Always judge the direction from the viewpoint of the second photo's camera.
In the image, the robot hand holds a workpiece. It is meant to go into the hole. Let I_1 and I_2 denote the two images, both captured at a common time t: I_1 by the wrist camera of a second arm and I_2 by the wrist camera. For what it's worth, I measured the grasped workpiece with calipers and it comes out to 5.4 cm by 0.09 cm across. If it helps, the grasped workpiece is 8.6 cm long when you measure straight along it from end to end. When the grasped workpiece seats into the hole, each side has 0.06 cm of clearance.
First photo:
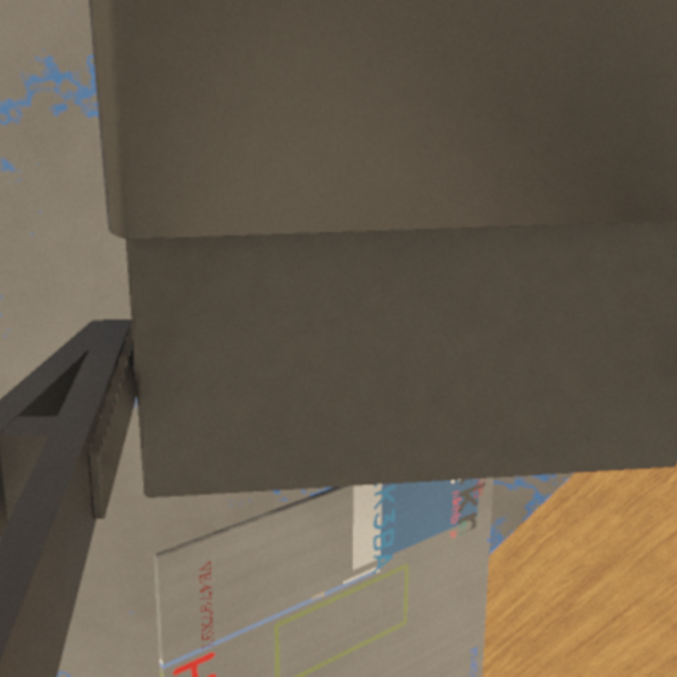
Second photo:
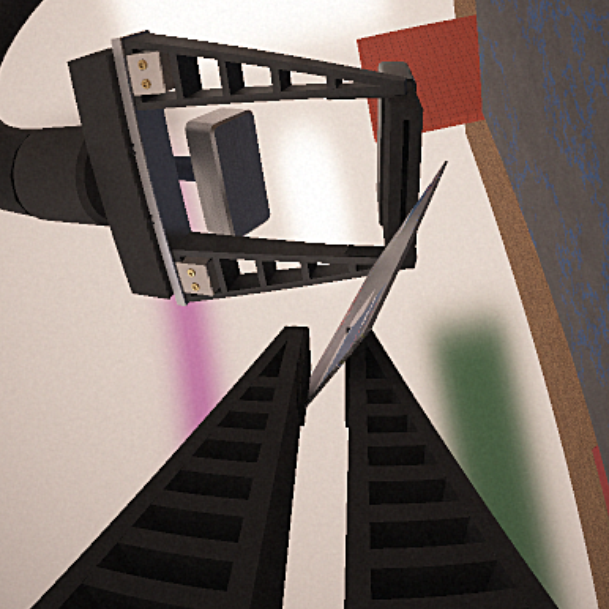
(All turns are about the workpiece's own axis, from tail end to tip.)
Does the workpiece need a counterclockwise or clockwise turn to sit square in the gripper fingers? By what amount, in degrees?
Counterclockwise, 28 degrees
